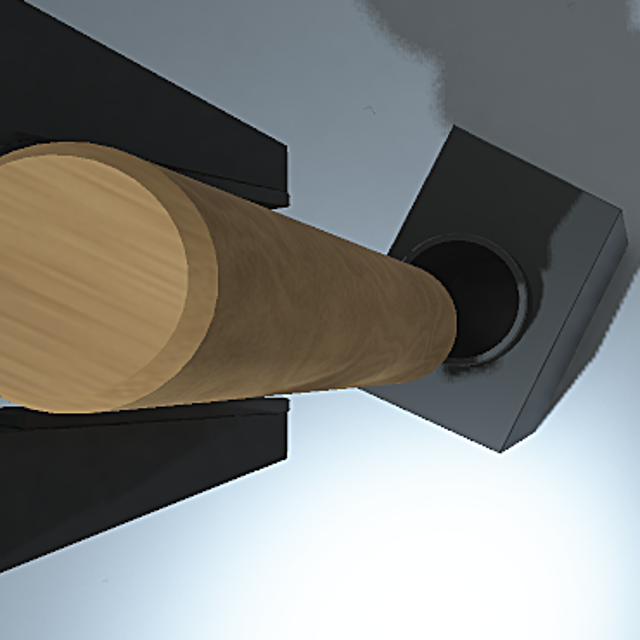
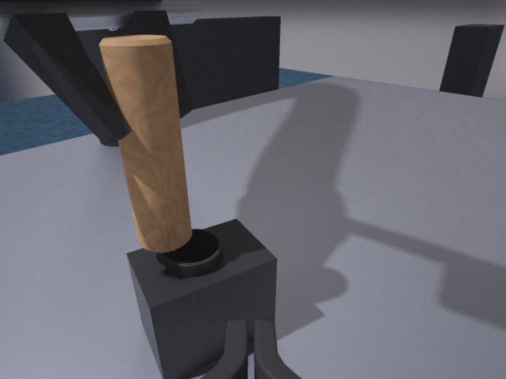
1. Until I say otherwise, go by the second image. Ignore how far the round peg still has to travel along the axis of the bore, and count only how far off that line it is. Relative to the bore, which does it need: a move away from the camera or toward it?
toward

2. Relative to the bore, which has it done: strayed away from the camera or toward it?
away

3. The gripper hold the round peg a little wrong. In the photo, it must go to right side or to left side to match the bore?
Right side

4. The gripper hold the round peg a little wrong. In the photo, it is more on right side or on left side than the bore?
Left side
